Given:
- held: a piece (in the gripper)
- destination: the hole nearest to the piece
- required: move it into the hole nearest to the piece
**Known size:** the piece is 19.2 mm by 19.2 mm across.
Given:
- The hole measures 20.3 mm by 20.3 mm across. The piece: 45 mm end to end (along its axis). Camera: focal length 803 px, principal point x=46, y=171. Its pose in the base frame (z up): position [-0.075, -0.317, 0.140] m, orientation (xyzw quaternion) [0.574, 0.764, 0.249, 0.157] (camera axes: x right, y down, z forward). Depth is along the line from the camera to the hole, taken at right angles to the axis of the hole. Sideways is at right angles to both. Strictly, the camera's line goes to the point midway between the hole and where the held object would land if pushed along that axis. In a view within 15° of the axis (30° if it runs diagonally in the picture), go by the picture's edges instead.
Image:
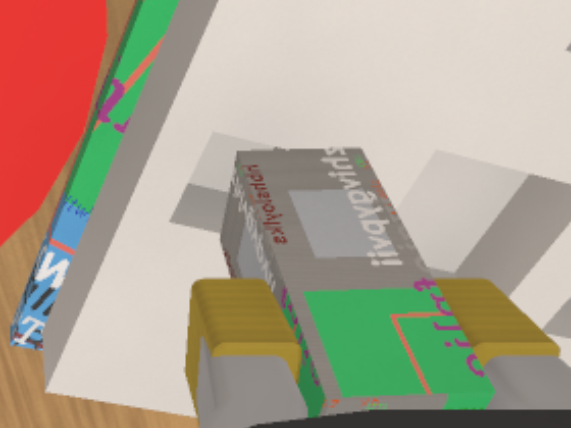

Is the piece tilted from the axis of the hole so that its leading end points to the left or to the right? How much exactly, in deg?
right, 2.9°

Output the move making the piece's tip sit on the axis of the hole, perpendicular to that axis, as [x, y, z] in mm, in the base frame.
[9.0, -0.2, 0.0]

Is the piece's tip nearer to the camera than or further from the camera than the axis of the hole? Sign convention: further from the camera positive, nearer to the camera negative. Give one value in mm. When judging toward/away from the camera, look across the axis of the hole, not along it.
-6.3

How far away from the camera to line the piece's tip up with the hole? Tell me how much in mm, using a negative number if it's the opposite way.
+6.3

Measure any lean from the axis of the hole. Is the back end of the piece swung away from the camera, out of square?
Yes

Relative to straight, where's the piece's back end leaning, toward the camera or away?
It's leaning away from the camera.

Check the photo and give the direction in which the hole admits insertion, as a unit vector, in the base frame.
[0.00, 0.00, -1.00]

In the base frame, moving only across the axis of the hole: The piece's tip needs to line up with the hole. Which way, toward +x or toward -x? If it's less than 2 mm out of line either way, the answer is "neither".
+x

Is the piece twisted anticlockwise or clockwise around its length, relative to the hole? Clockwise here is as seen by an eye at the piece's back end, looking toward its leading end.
anticlockwise

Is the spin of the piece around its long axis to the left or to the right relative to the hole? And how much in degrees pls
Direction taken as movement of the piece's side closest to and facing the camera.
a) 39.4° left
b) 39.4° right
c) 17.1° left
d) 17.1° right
c

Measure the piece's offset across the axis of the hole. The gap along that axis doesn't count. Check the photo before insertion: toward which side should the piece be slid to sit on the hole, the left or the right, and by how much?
The left, 6.5 mm

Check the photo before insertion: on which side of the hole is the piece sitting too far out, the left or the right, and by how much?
The right, 6.5 mm

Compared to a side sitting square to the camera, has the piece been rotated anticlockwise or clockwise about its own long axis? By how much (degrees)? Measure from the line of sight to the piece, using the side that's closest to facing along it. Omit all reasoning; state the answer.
clockwise, 26.4°

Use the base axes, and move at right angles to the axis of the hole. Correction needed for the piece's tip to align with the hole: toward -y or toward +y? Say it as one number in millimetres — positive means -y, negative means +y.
+0.2
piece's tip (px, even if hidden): x=286, y=194
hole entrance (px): x=241, y=190
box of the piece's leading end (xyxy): [221, 147, 356, 236]
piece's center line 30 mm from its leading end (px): x=347, y=344
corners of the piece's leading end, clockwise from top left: x=238, y=151, x=356, y=147, x=329, y=233, x=221, y=236
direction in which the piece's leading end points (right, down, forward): [-0.04, -0.64, 0.77]
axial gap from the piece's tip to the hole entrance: 13.1 mm
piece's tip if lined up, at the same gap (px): x=261, y=236
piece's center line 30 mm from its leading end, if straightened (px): x=353, y=328
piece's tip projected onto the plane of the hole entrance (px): x=264, y=150
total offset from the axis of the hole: 9.0 mm
